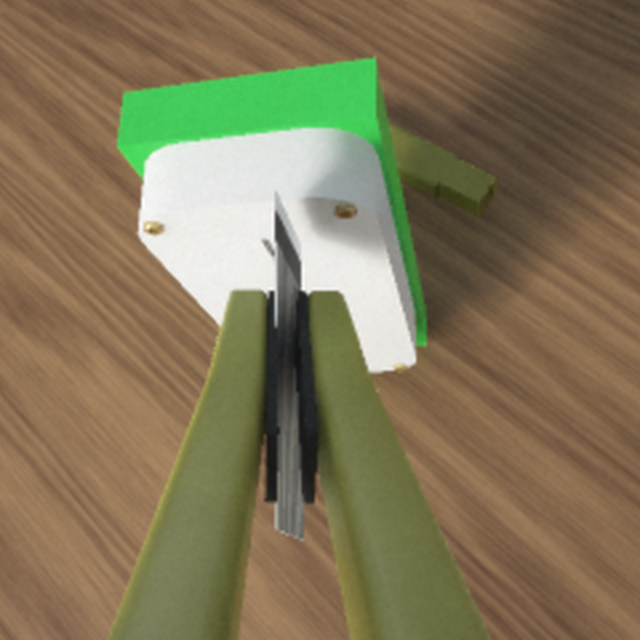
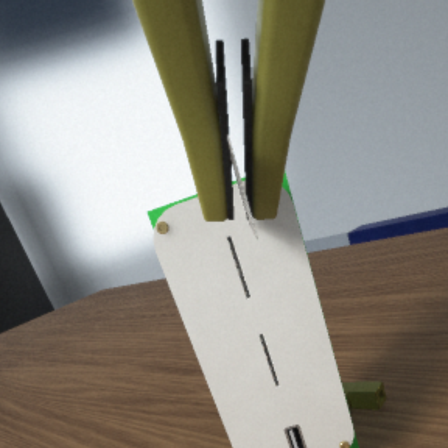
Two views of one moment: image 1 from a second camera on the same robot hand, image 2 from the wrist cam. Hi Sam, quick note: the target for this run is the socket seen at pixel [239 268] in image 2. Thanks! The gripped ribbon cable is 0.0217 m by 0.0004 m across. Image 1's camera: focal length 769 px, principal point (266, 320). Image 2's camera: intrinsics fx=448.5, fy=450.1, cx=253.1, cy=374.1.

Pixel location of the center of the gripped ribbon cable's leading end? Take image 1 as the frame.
(288, 219)
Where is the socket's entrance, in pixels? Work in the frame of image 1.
(277, 261)
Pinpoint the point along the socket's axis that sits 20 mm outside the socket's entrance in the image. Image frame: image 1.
(274, 346)
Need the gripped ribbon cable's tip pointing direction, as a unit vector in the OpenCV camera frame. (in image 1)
[0.00, -0.94, 0.35]
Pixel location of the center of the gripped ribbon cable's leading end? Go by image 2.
(239, 190)
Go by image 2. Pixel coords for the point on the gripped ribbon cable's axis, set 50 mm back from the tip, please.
(243, 190)
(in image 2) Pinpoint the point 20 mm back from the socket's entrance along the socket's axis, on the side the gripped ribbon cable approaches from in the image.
(237, 278)
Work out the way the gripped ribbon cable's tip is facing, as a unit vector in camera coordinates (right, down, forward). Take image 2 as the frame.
[-0.04, -0.38, 0.93]
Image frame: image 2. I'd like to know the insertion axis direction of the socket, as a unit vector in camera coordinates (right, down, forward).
[-0.01, -0.39, 0.92]
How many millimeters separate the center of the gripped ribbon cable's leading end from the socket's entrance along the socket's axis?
2.9 mm
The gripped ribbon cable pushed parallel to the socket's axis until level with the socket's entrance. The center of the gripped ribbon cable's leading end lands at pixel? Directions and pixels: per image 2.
(240, 190)
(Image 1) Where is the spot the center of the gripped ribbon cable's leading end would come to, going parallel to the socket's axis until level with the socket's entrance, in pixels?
(289, 206)
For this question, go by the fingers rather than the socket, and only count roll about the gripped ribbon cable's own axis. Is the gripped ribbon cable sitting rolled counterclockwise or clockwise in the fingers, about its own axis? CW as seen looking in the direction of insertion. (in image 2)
Counterclockwise
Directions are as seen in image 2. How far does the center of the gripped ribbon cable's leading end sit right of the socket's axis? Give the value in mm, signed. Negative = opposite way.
0.6
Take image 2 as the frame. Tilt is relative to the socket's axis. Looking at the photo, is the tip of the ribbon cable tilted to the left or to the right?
To the left.
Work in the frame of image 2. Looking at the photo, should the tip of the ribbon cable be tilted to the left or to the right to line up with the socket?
To the right.
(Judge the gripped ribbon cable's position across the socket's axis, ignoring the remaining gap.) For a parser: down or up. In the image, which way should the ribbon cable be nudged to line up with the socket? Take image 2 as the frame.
down
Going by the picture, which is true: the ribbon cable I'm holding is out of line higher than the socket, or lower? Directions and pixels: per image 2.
higher
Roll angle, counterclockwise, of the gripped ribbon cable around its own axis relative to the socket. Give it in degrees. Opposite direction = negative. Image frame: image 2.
-1
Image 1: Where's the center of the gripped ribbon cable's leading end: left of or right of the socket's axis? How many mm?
Right, 2.0 mm
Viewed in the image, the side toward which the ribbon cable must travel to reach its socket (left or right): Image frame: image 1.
Left
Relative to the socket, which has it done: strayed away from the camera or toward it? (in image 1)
toward
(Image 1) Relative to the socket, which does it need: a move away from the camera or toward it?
away
